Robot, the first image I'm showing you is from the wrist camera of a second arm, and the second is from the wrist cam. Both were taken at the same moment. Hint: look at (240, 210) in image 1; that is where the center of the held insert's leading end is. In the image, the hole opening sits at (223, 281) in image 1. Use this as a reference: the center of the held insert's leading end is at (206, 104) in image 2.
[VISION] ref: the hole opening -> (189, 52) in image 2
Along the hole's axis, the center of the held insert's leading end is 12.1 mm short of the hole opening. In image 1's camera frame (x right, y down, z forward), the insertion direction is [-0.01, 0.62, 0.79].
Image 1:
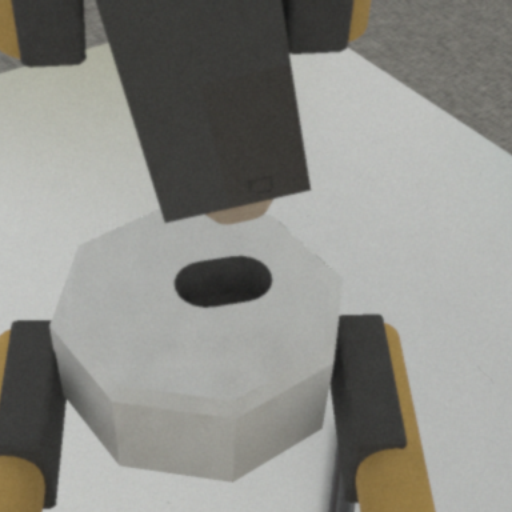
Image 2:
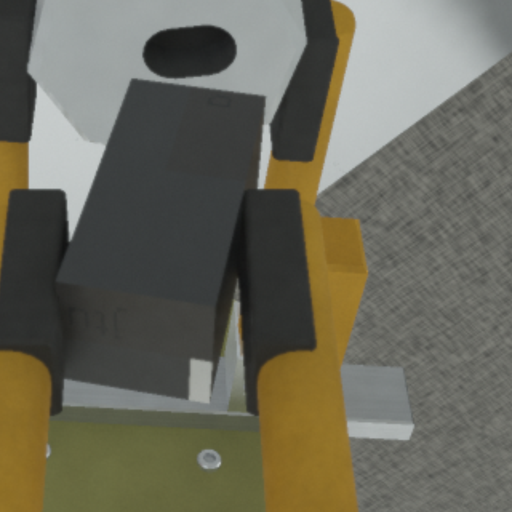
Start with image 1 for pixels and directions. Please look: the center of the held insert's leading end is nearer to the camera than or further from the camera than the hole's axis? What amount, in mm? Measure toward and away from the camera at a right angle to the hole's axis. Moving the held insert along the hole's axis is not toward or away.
1 mm further
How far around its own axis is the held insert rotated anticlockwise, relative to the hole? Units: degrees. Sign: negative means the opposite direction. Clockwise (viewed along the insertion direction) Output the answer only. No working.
-7
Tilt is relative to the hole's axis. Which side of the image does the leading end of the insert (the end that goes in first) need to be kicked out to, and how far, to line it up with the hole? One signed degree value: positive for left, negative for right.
12°
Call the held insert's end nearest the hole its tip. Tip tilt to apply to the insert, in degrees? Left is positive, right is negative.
+12°
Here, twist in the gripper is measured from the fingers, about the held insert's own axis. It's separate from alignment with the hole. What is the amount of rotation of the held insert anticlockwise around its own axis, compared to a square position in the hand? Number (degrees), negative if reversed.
0
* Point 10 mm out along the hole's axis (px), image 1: (224, 226)
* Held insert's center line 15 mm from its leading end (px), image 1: (217, 112)
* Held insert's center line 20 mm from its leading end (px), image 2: (178, 199)
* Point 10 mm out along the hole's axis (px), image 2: (191, 96)
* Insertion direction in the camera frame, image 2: [0.00, -0.75, 0.66]
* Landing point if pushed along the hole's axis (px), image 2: (203, 49)
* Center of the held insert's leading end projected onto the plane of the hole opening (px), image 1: (237, 277)
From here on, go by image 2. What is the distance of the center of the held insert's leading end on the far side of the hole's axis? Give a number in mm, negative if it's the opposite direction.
0
